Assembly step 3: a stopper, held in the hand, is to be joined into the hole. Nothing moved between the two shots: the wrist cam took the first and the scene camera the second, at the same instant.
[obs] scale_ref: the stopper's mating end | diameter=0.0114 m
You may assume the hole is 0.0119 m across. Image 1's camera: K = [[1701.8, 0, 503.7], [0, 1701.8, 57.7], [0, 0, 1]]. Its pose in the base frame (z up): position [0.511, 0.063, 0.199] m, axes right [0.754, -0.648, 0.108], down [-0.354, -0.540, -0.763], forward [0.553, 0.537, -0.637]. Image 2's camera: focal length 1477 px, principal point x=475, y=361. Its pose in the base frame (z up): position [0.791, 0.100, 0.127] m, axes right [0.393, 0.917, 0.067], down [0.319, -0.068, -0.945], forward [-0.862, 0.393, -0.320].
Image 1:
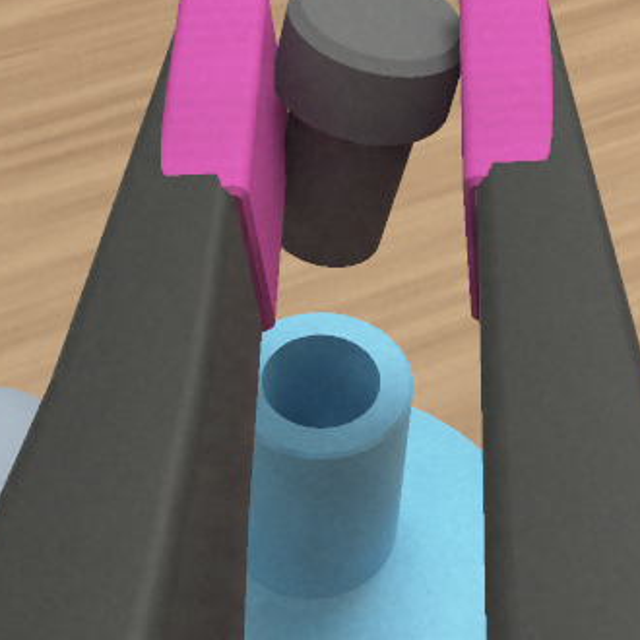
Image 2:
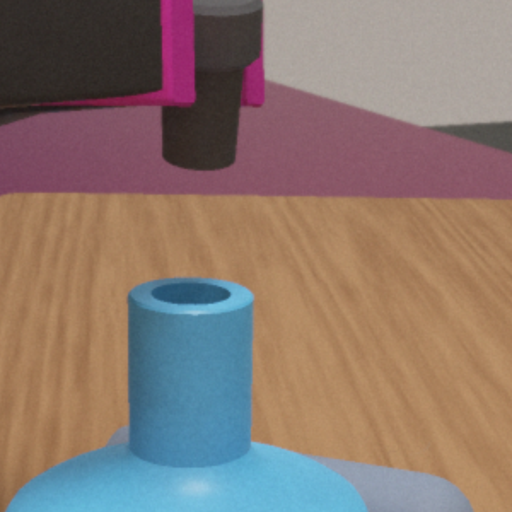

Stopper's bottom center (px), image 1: x=324, y=229
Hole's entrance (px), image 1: x=321, y=380
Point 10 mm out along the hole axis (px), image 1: x=325, y=313
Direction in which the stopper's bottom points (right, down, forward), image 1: [-0.25, 0.81, 0.53]
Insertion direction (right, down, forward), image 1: [-0.11, 0.76, 0.64]
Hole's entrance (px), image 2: x=191, y=293
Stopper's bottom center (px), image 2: x=198, y=156
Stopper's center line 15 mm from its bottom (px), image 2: x=203, y=57
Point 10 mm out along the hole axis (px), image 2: x=191, y=228
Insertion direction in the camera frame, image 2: [-0.07, 0.95, 0.32]
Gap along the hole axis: 20.7 mm
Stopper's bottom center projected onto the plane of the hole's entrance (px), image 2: x=197, y=293
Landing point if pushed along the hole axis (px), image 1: x=316, y=373

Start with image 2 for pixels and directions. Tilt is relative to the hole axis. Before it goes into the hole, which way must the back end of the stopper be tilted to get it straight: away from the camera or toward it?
The back end must be tilted 11° away from the camera.

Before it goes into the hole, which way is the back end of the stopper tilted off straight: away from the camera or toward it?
The back end is tilted 11° toward the camera.

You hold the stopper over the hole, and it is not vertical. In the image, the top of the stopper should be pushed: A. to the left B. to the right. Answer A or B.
A
